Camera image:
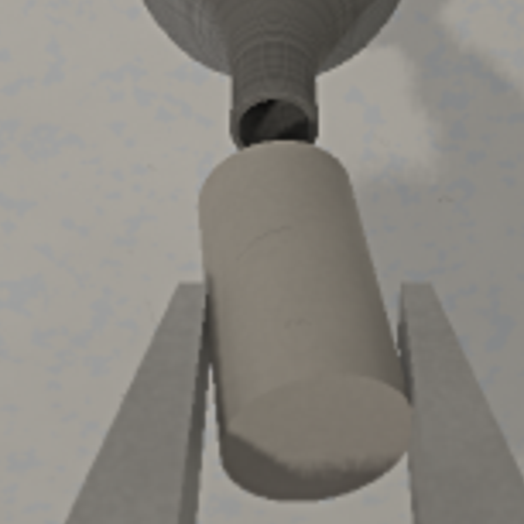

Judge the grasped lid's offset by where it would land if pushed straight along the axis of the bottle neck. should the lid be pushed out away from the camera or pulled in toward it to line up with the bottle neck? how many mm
pulled in toward the camera, 1.7 mm
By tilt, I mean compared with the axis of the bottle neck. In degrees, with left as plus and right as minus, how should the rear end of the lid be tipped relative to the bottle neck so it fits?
+6.7°
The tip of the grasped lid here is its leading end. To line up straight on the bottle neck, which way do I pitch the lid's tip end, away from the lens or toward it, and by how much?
Away from the lens, 1.9°
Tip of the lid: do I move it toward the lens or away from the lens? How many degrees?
Away from the lens, 1.9°
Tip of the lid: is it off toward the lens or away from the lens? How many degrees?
Toward the lens, 1.9°
